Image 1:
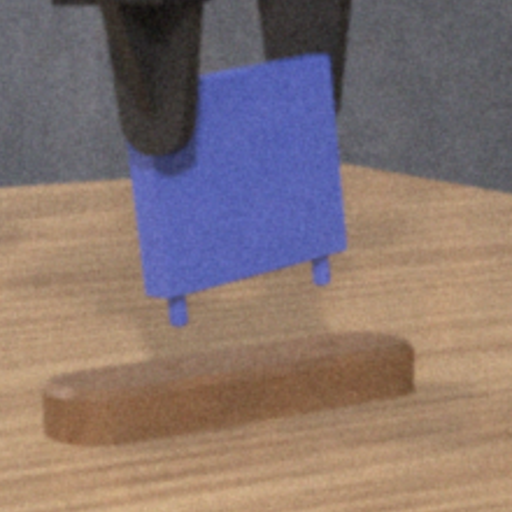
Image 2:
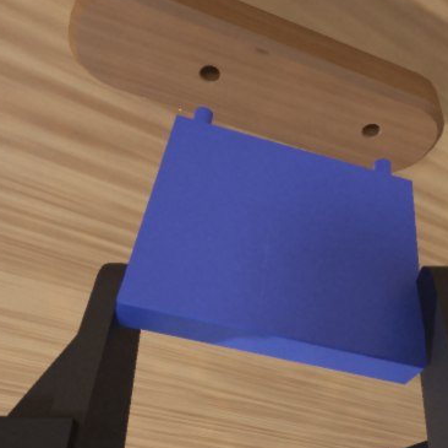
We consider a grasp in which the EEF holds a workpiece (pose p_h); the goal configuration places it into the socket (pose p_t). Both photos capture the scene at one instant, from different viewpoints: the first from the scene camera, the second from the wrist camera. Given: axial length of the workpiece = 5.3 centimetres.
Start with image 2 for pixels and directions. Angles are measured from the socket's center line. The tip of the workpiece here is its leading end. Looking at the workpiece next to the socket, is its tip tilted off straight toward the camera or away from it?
Its tip is tilted off away from the camera.

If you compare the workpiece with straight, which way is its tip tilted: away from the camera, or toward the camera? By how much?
Away from the camera, 2 degrees

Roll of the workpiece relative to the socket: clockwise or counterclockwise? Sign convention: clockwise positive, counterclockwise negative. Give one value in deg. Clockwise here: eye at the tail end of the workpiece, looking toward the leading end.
-7

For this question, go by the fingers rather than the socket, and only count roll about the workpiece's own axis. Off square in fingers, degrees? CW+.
+16°

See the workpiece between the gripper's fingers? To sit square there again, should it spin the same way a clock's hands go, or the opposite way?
It should spin the opposite way to a clock's hands, by 16°.

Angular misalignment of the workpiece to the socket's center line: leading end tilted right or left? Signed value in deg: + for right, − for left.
5

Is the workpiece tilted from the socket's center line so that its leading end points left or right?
Right
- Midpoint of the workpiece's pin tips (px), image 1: (252, 304)
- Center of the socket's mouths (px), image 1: (254, 355)
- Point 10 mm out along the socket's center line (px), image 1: (252, 311)
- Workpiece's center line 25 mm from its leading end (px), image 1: (241, 195)
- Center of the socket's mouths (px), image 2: (295, 104)
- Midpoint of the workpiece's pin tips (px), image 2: (296, 138)
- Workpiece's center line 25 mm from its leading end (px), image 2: (286, 222)
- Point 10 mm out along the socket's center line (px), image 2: (295, 133)
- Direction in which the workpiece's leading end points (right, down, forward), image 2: [0.08, -0.78, 0.62]
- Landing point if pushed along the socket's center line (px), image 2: (295, 104)
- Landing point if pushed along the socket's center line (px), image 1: (254, 354)

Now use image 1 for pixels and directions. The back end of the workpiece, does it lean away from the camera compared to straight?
No

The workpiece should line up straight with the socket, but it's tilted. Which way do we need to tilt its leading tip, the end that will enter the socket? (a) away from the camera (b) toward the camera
b
